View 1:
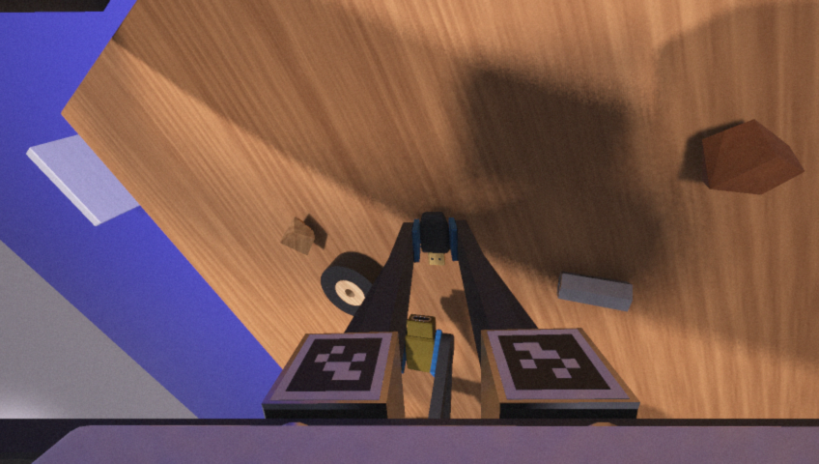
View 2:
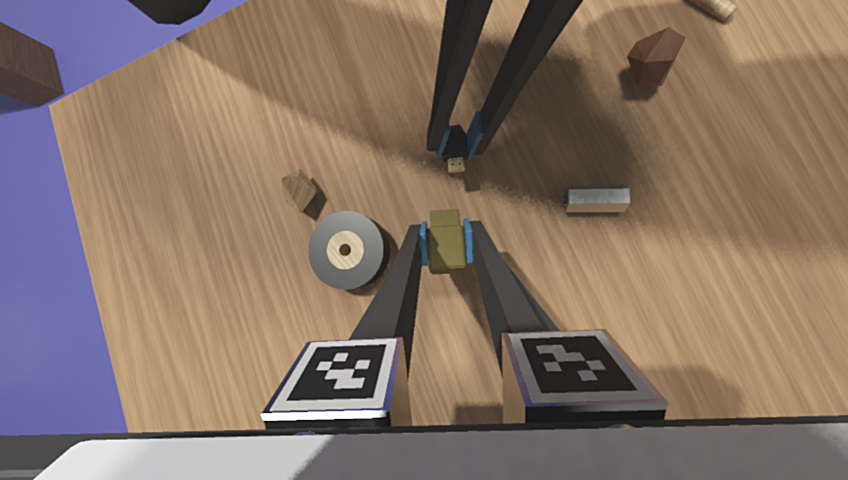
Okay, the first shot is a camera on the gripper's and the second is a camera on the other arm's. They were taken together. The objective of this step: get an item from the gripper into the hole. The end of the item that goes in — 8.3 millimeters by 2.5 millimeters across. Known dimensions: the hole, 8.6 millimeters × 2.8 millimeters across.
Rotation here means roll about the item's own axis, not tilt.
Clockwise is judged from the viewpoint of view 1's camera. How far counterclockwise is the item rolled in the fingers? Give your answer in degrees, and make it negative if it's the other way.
-17
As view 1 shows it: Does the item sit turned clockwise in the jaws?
Yes
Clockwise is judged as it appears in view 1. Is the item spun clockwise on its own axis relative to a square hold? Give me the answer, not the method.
Yes
